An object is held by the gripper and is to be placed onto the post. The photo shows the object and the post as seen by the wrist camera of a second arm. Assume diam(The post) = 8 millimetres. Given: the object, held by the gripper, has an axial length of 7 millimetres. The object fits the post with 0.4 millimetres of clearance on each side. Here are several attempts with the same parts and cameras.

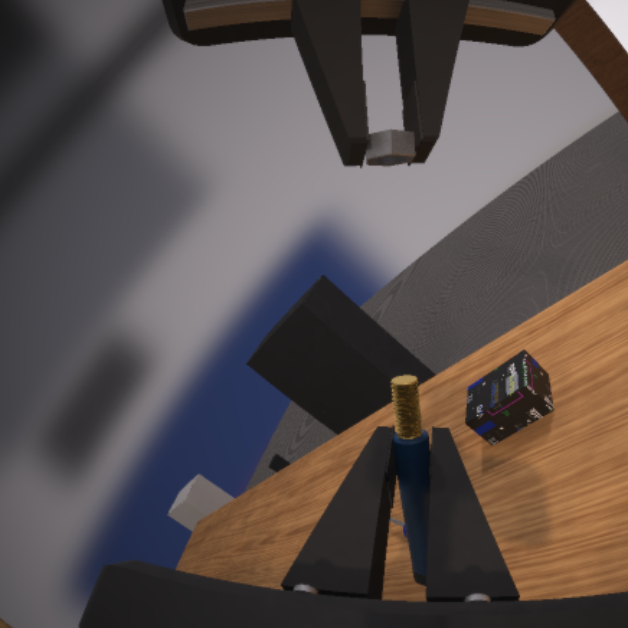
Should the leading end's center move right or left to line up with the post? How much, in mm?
0 mm
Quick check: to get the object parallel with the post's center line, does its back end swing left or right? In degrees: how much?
1° right
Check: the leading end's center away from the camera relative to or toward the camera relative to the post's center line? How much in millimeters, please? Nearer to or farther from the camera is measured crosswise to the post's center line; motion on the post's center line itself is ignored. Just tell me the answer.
2 mm away
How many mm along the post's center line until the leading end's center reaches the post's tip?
61 mm

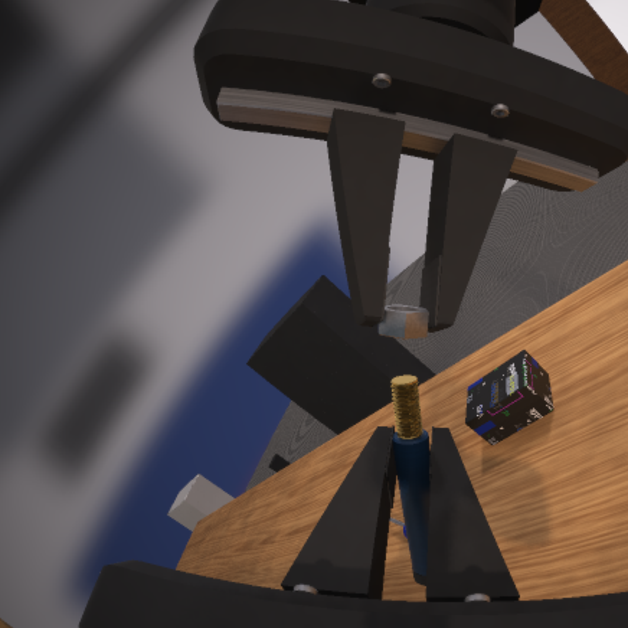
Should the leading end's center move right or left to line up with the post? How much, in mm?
0 mm
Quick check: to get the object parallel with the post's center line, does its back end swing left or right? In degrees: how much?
9° left
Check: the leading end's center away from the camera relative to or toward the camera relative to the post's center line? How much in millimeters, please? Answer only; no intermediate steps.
2 mm toward
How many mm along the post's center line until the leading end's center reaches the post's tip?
14 mm

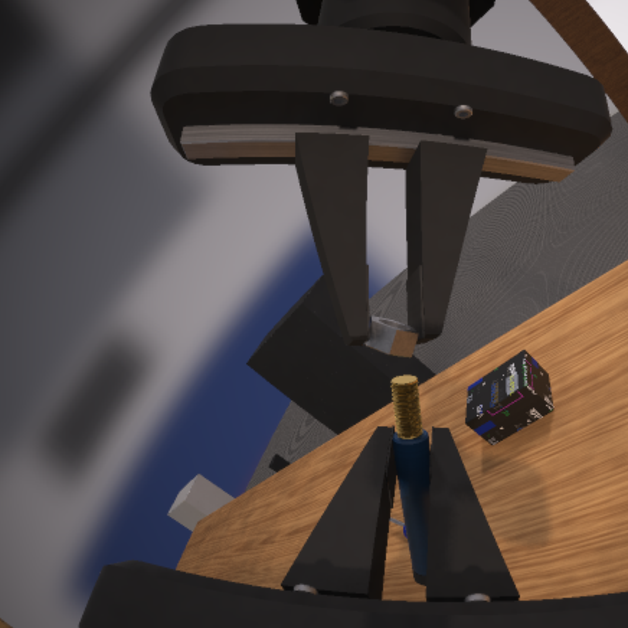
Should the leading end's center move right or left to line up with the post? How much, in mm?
4 mm right
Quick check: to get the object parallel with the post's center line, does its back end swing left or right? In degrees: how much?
22° left
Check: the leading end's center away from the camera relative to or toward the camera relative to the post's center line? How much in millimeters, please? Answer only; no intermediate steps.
4 mm toward
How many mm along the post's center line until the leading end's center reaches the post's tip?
10 mm

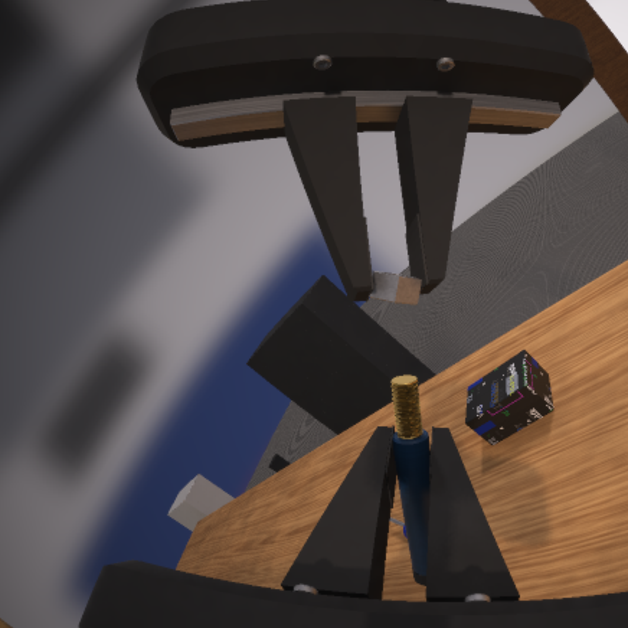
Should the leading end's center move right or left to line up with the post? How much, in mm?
1 mm right
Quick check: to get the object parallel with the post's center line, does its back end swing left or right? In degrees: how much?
14° left
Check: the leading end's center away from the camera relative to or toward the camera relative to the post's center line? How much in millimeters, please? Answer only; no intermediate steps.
1 mm toward
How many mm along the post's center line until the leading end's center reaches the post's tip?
23 mm

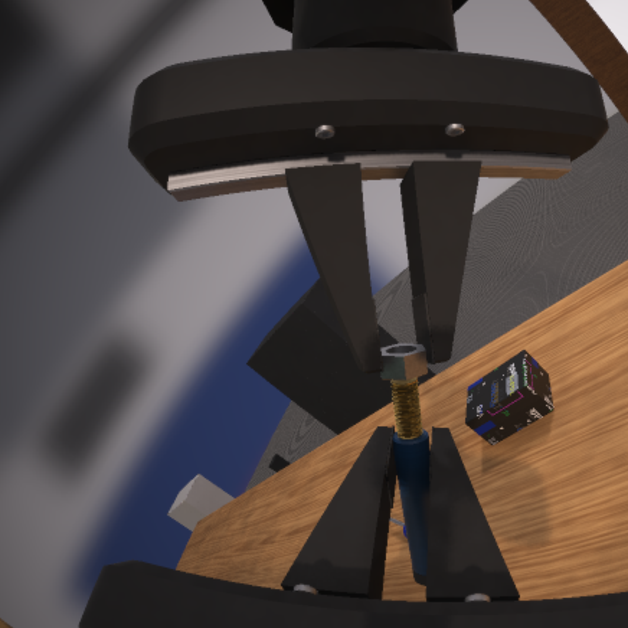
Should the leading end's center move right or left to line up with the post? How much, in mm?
0 mm
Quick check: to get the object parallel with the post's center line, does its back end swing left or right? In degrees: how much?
0°
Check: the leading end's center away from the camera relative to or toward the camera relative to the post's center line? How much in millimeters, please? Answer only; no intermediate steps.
0 mm
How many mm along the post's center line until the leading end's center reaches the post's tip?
2 mm

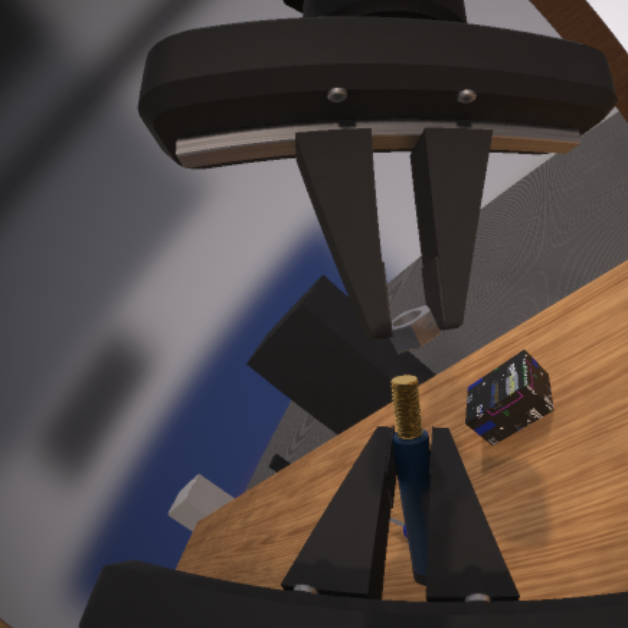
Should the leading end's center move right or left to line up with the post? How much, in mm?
5 mm left
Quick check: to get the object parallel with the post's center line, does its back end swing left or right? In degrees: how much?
21° right
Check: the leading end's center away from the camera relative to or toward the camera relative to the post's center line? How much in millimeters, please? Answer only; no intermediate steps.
1 mm toward
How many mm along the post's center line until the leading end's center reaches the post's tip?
11 mm

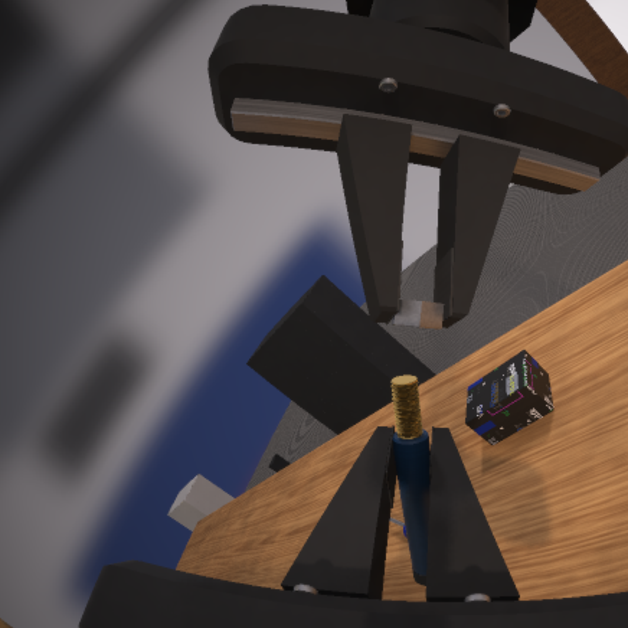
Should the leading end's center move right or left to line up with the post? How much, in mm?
5 mm left
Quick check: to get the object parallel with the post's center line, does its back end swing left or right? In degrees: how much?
10° left
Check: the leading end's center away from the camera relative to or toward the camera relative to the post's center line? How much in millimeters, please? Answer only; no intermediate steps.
2 mm toward
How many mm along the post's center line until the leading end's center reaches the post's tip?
15 mm

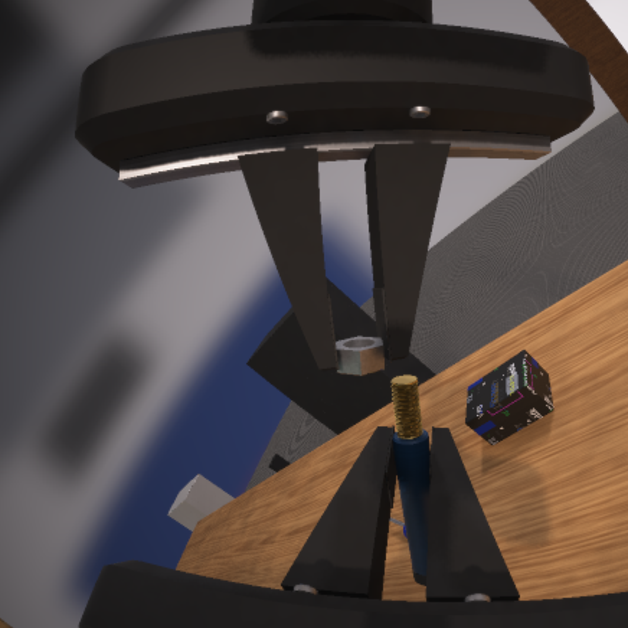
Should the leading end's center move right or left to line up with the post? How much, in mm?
12 mm right
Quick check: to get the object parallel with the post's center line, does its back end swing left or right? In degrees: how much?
2° left
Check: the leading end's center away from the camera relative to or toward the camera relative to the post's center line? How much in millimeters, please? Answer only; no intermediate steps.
2 mm toward
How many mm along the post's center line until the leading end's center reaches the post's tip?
5 mm
